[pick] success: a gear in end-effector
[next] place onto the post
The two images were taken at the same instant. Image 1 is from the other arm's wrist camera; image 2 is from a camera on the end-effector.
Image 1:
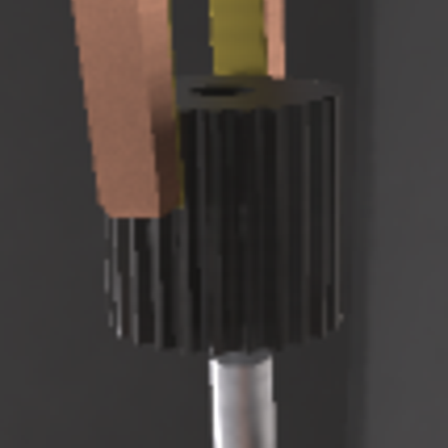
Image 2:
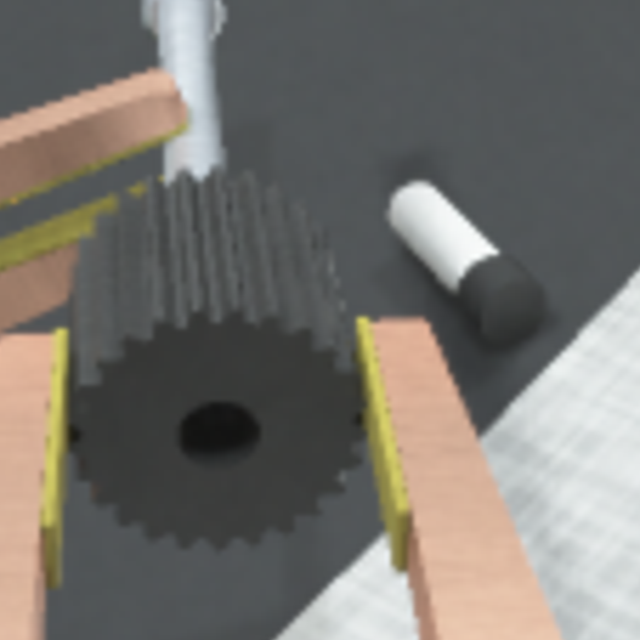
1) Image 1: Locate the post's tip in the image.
[241, 356]

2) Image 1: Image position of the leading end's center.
[225, 316]

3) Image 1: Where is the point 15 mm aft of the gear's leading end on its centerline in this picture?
[222, 167]

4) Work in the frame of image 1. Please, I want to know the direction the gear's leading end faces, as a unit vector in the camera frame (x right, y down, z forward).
[0.03, 0.95, 0.30]

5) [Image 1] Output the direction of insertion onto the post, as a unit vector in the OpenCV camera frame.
[0.07, 0.95, 0.31]

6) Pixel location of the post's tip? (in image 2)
[200, 275]

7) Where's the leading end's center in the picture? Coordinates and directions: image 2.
[202, 283]

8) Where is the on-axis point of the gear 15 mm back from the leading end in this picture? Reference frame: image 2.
[213, 380]

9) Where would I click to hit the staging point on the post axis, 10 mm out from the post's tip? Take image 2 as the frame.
[204, 333]

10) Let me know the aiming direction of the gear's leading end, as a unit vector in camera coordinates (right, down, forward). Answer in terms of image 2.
[0.00, -0.39, 0.92]

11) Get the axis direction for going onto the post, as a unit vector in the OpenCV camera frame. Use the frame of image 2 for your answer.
[0.03, -0.36, 0.93]

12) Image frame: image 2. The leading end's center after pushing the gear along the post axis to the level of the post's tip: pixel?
[201, 260]

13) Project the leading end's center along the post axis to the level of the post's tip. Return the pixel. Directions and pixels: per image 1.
[227, 354]

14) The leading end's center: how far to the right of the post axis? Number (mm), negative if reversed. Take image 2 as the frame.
0

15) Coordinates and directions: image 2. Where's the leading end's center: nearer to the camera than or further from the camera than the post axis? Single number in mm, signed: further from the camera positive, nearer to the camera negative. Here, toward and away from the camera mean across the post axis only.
-2

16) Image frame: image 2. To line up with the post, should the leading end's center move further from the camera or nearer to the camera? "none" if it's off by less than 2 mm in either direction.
none

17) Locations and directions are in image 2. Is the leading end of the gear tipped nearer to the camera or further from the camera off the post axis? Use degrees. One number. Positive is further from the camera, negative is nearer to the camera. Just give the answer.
-2

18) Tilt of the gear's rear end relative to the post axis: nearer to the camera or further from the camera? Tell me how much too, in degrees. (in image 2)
2° further

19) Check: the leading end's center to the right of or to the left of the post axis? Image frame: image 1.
left

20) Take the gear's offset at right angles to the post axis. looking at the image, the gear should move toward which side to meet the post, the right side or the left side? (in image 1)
the right side
